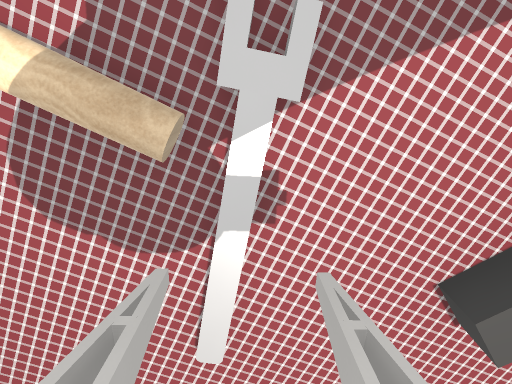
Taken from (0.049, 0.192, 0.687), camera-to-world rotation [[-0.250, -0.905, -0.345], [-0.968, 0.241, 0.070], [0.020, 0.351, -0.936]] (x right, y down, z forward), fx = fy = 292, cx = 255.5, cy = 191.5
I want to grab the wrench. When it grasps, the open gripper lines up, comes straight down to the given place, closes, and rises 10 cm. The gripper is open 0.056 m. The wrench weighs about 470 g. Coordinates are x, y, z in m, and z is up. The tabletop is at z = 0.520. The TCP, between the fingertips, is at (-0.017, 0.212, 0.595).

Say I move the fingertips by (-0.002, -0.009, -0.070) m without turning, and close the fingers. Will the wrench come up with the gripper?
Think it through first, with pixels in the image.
Open fingertips: (215, 203) and (307, 206)
Their height above the table: 0.005 m
Way in: clear.
The fingers overlap it by 0.007 m from their tips.
Width at the pads: 0.019 m
Once gripped, the pads press on it about 5° from head-on.
Weight: about 470 g
Center of mass: (238, 199), 0.004 m horizontally from the middle of where it's gripped
The pads can hold that.
Answer: Yes

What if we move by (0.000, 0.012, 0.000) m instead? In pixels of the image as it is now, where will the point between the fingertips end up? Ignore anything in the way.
(211, 284)

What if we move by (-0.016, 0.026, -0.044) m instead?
(206, 260)

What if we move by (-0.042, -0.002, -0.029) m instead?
(269, 307)

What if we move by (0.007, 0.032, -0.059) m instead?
(187, 215)
